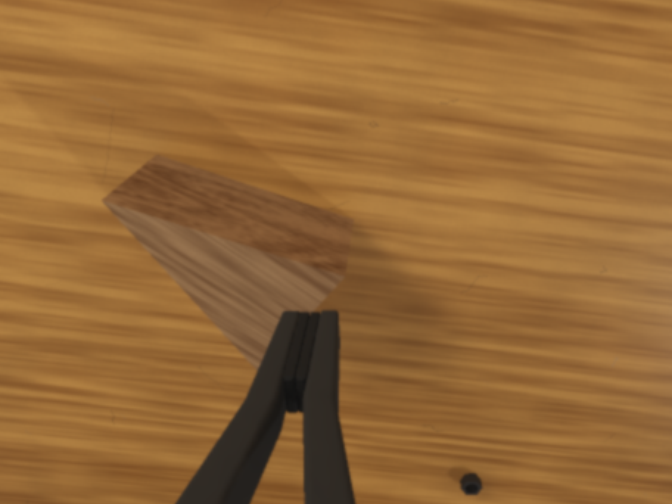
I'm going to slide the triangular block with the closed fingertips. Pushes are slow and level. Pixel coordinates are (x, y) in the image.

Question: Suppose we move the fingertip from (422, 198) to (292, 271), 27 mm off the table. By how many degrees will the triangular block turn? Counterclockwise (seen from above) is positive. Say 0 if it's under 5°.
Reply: -28

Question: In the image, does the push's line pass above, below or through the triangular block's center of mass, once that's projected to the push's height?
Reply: Below it

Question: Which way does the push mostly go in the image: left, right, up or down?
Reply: left
